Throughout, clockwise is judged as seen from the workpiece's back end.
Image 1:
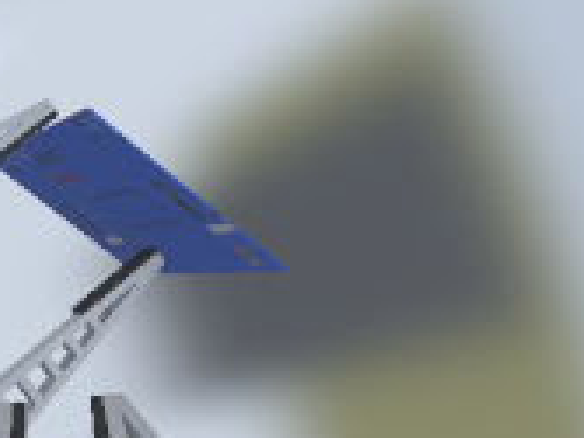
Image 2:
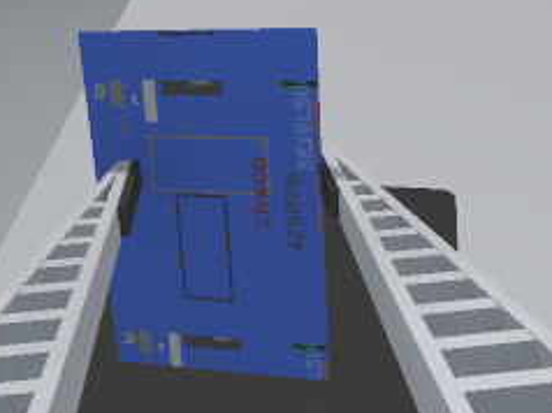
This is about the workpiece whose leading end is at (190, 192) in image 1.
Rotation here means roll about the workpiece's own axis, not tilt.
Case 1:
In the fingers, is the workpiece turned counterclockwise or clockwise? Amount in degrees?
17° clockwise

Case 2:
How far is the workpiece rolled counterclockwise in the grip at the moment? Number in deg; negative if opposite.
-17
